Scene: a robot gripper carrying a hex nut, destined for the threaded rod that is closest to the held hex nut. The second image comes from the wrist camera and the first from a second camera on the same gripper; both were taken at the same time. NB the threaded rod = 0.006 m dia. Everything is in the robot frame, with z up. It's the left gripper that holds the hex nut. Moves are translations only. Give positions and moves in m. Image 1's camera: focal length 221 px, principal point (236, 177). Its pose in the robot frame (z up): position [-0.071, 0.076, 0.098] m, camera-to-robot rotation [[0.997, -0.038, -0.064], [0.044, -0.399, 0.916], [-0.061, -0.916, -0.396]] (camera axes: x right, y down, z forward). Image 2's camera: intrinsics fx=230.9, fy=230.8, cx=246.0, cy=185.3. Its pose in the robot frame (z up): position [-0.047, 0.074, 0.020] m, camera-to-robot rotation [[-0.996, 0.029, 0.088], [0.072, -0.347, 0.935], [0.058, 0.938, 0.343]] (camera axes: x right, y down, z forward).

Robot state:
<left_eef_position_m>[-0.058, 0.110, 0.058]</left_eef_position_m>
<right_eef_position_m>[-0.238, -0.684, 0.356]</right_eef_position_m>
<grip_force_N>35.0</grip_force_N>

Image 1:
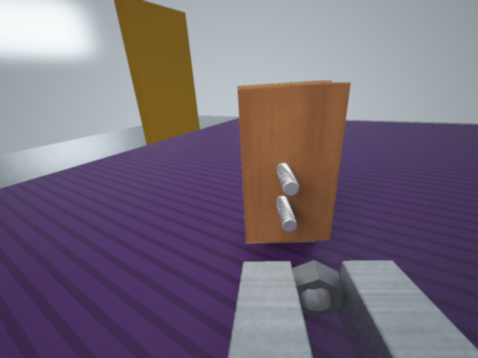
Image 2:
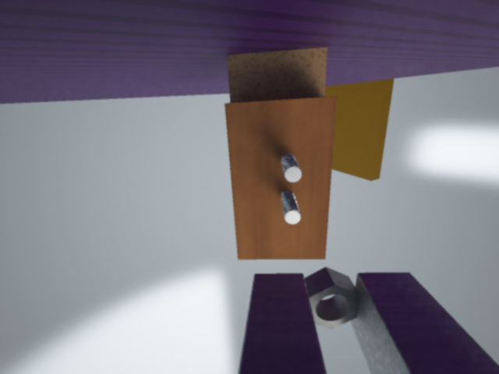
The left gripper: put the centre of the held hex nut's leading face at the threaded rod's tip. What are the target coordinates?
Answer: [-0.056, 0.147, 0.061]

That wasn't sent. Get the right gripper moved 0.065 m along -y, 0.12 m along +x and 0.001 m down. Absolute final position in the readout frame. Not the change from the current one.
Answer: [-0.118, -0.749, 0.355]
